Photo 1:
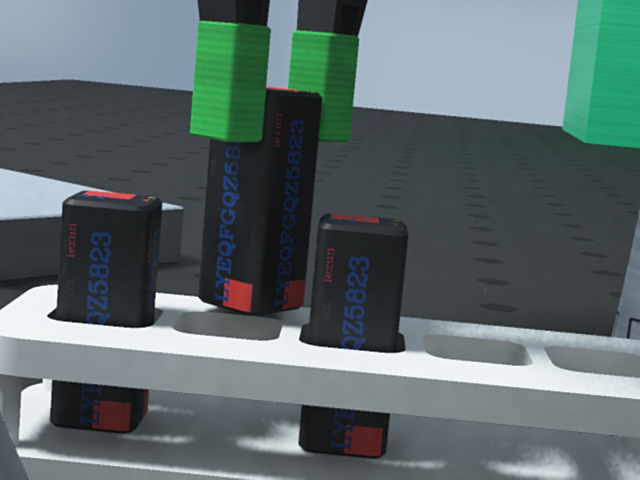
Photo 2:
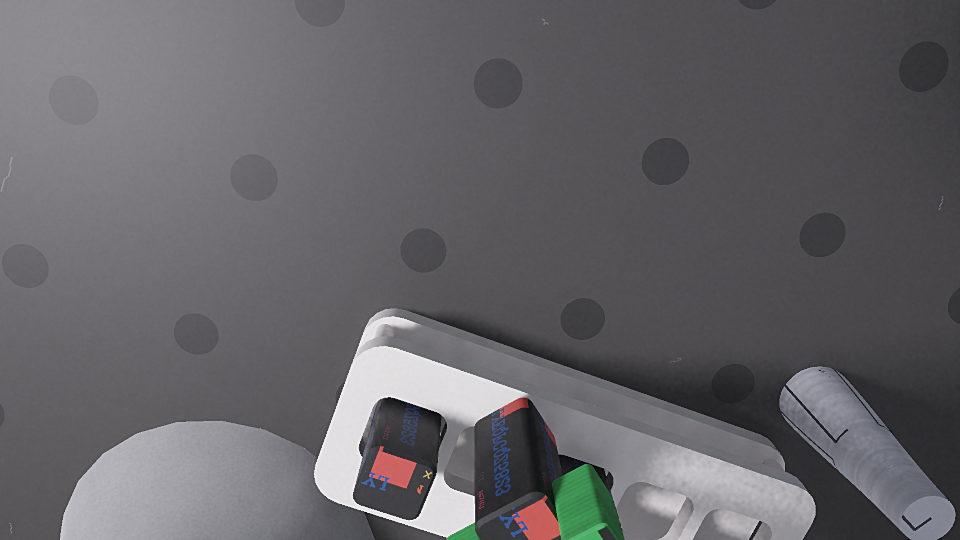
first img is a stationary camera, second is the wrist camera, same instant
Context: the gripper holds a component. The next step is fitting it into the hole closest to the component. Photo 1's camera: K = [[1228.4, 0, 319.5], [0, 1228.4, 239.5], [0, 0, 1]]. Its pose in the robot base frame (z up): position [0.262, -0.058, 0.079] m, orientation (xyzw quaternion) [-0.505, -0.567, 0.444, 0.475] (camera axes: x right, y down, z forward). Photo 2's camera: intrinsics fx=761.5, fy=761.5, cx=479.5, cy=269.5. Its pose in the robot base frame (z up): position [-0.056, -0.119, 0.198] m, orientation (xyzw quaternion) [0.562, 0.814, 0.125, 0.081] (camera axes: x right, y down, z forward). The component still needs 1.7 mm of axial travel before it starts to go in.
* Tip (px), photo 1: [250, 304]
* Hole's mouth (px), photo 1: [229, 325]
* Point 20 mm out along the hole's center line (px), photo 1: [237, 218]
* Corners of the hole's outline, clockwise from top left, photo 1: [184, 309], [284, 319], [277, 342], [168, 332]
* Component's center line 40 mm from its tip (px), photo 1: [267, 98]
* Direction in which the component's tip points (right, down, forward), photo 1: [-0.09, 0.98, 0.15]
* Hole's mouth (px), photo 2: [487, 465]
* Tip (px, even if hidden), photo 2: [514, 432]
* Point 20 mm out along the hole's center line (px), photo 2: [488, 512]
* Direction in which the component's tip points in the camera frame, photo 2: [-0.01, -0.29, 0.96]
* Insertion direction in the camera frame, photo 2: [-0.01, -0.29, 0.96]
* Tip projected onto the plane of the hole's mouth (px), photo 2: [514, 429]
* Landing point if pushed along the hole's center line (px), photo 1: [249, 313]

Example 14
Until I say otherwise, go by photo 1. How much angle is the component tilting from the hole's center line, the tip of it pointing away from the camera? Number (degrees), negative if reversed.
0

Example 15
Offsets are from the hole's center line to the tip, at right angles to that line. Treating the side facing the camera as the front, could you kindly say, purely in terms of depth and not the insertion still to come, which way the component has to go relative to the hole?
Toward the front

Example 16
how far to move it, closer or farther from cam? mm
closer, 11.8 mm

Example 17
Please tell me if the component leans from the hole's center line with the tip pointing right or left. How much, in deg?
0°
